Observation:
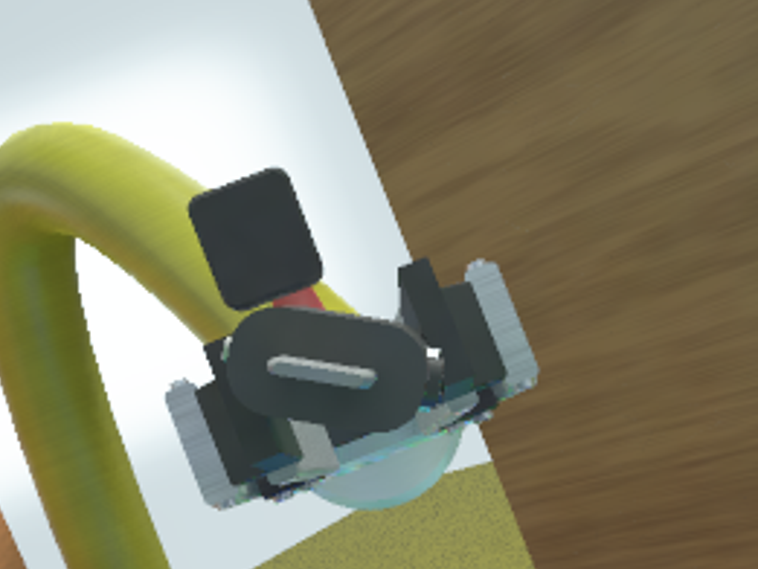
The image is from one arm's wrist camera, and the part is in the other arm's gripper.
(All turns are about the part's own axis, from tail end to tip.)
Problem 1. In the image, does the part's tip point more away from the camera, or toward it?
Toward

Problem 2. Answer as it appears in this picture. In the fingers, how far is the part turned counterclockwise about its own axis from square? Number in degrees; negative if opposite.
-31

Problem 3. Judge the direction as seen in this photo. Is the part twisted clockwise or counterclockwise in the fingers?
Clockwise

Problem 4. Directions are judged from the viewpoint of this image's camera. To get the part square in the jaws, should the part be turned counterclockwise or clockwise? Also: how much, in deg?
31 degrees counterclockwise
